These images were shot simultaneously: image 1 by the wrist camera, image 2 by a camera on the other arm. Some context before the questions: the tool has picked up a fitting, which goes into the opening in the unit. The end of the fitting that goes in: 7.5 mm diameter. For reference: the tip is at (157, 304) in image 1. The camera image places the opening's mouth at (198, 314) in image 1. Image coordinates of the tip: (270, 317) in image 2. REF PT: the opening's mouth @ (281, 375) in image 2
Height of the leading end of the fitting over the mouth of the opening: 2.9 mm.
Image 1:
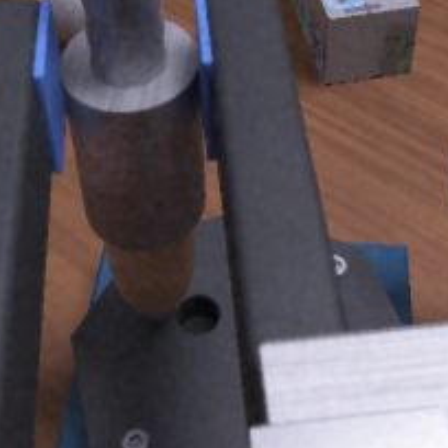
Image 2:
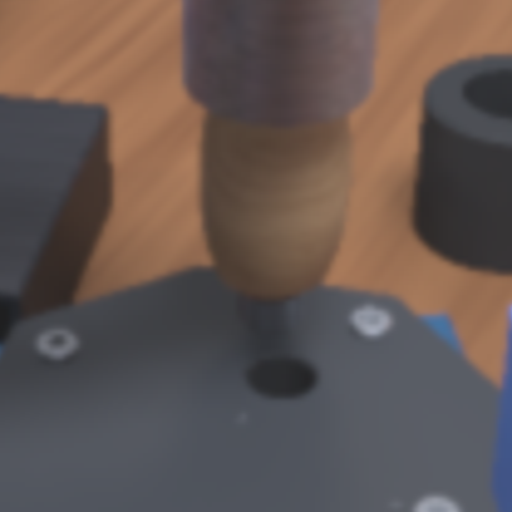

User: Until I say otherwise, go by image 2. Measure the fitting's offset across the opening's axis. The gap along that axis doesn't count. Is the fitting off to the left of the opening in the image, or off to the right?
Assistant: It's off to the left.

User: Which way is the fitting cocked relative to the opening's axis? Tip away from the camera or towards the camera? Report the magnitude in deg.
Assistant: 0°

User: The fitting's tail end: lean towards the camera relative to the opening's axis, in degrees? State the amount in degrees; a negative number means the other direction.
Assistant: 0

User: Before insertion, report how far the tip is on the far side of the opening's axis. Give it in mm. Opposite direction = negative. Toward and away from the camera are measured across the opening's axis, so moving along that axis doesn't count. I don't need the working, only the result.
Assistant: 7.6

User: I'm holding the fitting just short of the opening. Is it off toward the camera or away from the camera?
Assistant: It's off away from the camera.
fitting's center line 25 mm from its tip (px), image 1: (148, 225)
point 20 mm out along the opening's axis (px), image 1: (194, 253)
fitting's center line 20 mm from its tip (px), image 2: (274, 174)
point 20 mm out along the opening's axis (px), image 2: (286, 233)
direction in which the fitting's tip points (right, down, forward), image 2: [-0.01, 0.81, 0.59]
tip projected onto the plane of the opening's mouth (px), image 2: (269, 336)
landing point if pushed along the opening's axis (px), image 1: (158, 312)
